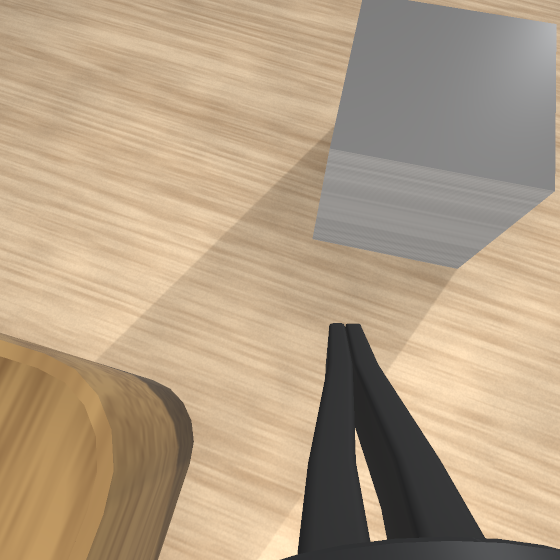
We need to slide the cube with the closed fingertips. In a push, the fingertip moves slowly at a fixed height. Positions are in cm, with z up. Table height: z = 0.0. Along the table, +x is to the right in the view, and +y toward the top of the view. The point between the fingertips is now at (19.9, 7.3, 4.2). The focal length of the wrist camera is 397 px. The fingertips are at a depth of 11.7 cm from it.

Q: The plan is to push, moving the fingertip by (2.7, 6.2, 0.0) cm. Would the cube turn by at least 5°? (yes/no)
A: no

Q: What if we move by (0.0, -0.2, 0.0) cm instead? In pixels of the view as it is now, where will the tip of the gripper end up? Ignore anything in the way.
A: (342, 351)

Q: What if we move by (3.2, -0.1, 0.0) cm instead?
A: (451, 350)

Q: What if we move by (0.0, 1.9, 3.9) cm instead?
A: (365, 229)

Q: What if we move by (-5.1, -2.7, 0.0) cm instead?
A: (160, 443)

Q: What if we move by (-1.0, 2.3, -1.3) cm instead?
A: (305, 285)

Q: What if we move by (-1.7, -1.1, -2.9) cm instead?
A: (284, 389)
